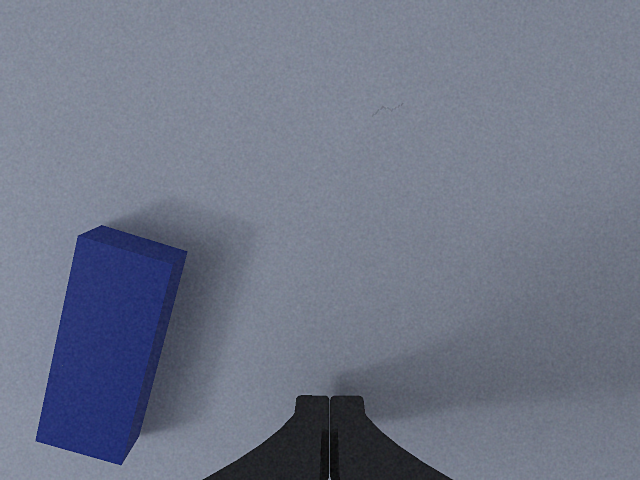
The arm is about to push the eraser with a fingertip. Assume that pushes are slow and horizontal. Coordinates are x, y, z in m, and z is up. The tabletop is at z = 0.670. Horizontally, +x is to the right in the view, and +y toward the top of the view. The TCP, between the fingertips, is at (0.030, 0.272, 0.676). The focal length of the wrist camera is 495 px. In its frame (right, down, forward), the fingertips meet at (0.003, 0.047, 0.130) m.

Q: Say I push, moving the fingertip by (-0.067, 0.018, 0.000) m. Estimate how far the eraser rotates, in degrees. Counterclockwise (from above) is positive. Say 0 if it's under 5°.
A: -34

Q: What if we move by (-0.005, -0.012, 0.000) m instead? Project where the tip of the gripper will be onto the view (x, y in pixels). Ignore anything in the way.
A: (311, 459)

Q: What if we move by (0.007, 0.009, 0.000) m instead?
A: (358, 387)
